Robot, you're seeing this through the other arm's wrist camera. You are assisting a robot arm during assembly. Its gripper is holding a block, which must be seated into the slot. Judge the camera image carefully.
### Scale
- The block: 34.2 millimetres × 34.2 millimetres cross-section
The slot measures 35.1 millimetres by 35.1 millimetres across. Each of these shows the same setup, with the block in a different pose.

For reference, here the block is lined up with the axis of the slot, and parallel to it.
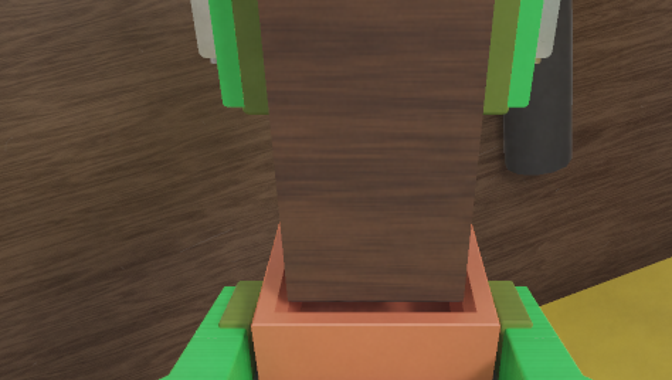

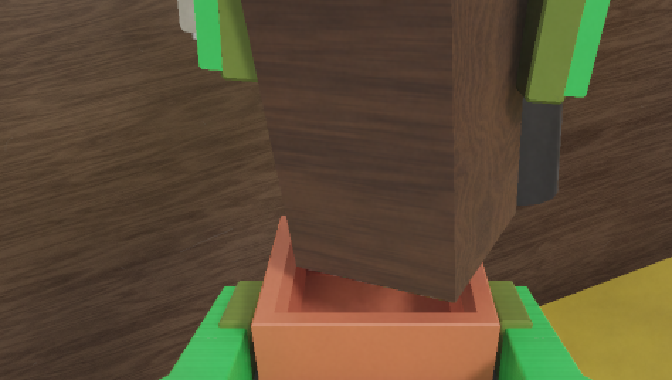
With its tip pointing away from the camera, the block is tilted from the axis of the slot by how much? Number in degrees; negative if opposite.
3
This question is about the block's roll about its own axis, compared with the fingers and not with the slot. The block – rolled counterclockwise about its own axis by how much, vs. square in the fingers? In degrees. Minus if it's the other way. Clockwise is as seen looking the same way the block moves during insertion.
-28
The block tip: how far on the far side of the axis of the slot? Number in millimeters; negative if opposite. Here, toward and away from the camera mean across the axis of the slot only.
-2
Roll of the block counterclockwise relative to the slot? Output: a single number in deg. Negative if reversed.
-28
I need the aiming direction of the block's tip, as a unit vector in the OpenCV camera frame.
[0.09, 0.76, 0.64]

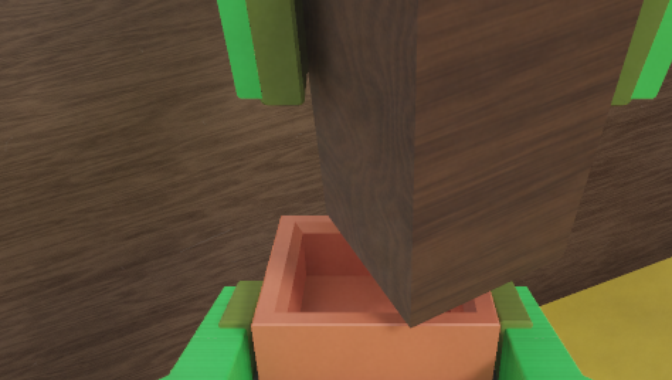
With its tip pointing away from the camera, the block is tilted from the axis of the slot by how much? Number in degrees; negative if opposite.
18
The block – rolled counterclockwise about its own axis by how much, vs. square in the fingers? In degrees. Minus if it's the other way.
29
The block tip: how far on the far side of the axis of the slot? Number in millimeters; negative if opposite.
-5
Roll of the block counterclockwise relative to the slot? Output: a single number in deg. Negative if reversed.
28
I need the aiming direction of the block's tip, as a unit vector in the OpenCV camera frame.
[0.03, 0.57, 0.82]

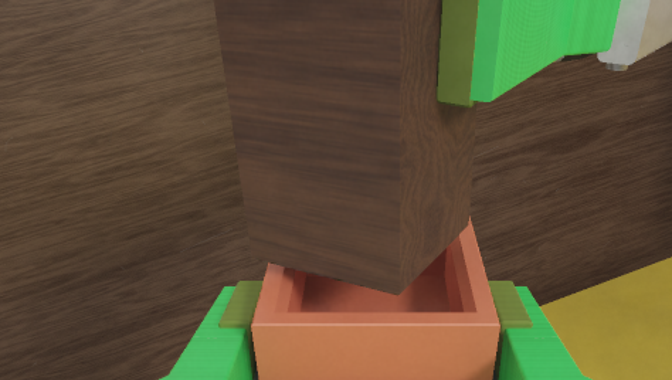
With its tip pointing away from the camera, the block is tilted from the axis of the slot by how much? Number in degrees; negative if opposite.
-2
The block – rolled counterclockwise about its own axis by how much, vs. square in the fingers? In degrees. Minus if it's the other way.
0
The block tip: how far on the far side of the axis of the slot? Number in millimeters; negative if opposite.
1
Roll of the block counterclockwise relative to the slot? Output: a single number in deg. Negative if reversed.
-29
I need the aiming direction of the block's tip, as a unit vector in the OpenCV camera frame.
[0.02, 0.82, 0.57]
